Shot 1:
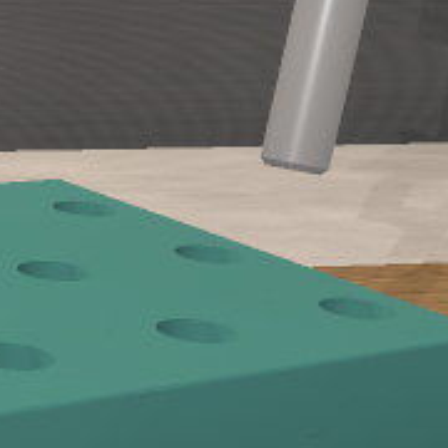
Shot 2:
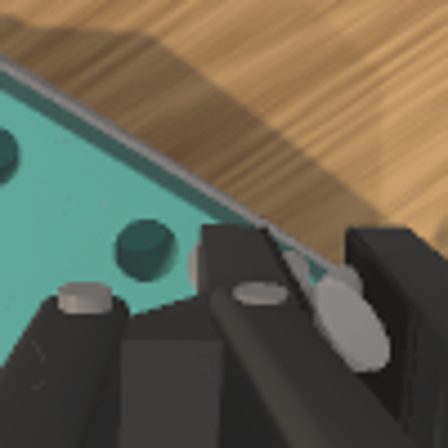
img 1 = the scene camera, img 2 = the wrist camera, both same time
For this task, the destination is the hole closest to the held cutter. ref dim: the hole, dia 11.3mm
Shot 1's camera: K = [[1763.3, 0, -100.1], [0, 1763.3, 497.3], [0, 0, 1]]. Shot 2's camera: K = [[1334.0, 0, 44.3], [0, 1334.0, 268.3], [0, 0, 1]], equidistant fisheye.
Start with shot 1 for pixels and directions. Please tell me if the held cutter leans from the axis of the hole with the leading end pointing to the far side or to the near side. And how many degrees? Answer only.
10° to the near side

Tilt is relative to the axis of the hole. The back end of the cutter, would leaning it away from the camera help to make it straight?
No

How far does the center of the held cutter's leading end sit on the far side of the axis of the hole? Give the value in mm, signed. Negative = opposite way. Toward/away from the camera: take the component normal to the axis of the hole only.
-1

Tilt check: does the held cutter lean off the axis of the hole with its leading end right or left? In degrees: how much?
4° left

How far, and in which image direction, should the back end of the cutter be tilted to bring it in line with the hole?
4° to the left
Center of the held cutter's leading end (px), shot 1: [292, 170]
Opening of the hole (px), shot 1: [209, 254]
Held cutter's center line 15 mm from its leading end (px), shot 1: [315, 72]
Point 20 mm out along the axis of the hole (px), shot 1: [227, 129]
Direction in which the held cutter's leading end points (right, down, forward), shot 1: [-0.18, 0.96, 0.22]
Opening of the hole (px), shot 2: [146, 250]
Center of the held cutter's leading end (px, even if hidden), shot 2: [218, 266]
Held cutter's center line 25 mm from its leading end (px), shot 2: [243, 277]
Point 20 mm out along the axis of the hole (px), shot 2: [153, 280]
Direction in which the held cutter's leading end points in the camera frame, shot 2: [-0.02, -0.06, 1.00]
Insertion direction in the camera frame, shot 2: [0.01, -0.25, 0.97]
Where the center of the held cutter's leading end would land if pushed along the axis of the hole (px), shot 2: [208, 244]
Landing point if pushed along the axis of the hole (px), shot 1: [277, 264]

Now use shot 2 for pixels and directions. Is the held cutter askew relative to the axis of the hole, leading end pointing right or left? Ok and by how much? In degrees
2° left

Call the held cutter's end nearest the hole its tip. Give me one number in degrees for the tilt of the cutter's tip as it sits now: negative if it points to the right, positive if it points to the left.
+2°

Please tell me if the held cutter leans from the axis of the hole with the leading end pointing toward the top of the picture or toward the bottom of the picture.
Down
